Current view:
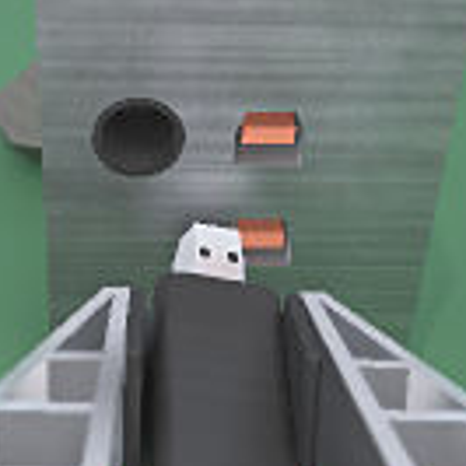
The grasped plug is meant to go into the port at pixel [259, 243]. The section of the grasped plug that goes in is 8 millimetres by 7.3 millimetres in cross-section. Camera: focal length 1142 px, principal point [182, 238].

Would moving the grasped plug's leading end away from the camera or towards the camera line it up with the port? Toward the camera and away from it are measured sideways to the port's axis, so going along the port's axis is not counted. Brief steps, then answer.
Tip at [210, 247], port at [259, 243]
Gap along the axis ≈ 2.9 mm
Pushed straight in, it lands at [208, 234]
Its miss has a component of 16.4 px towards the camera
Scale that way ≈ 6.17 px/mm
Offset = 16.4 / 6.17 = 2.7 mm
So: away

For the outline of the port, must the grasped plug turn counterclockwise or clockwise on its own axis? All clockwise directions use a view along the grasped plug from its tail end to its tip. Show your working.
Across its tip, its midline runs from [179, 242] to [240, 253]
Matched to the port, that would run from [178, 246] to [241, 248]
So it's rolled about 11° clockwise
So: counterclockwise

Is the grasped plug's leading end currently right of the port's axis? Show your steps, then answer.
Tip at [210, 247], port at [259, 243]
Gap along the axis ≈ 2.9 mm
Pushed straight in, it lands at [208, 234]
Its miss has a component of 49.1 px left
Scale that way ≈ 7.74 px/mm
Offset = 49.1 / 7.74 = 6.3 mm
So: no
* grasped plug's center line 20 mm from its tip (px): [213, 359]
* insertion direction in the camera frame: [-0.05, -0.60, 0.80]
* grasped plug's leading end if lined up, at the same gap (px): [261, 257]
